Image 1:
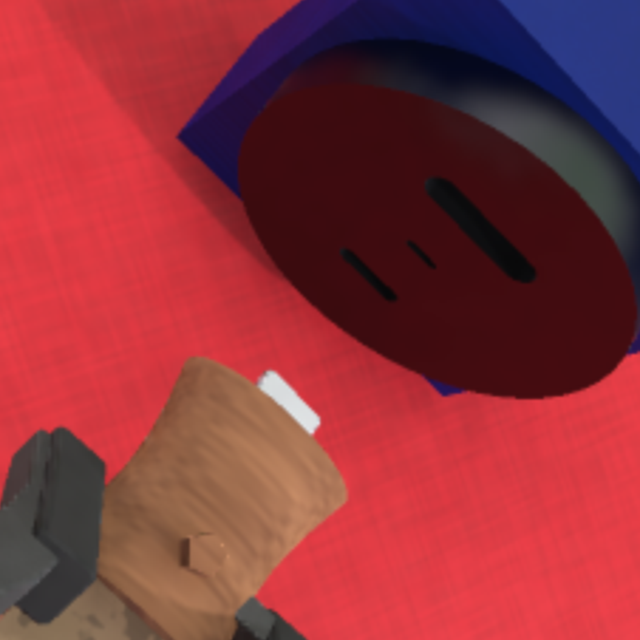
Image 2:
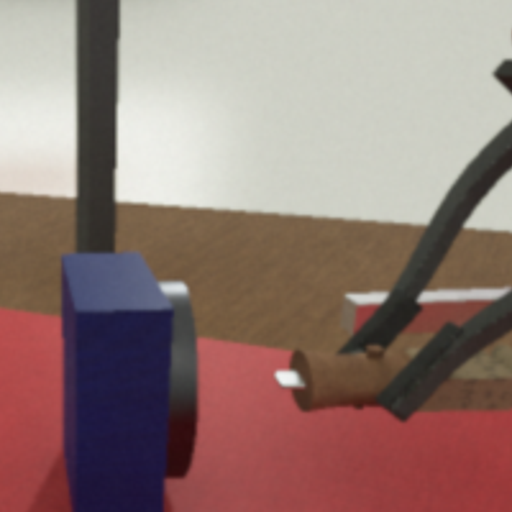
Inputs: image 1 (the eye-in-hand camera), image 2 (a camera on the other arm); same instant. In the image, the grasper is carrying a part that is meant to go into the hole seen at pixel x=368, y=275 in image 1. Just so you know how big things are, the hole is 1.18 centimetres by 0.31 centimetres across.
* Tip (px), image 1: (293, 395)
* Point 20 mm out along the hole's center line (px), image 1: (300, 374)
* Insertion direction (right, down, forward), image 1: [0.56, -0.75, 0.34]
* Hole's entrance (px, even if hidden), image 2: (176, 418)
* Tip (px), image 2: (278, 380)
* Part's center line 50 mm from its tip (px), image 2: (442, 378)
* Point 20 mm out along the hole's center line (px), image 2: (239, 417)
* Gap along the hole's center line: 30.1 mm
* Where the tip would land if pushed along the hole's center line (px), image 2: (181, 383)
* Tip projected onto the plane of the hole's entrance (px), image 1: (405, 234)

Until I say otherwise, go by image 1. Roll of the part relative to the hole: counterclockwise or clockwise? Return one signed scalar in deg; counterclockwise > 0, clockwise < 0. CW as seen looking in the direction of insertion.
1

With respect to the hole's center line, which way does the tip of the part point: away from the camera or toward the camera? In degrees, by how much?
Away, 1°

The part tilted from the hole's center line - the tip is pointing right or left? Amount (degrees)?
Right, 3°

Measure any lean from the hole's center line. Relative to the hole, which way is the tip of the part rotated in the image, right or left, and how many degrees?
Right, 3 degrees

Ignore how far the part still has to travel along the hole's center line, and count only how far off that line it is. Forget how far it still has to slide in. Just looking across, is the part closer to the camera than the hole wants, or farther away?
closer

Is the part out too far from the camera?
No
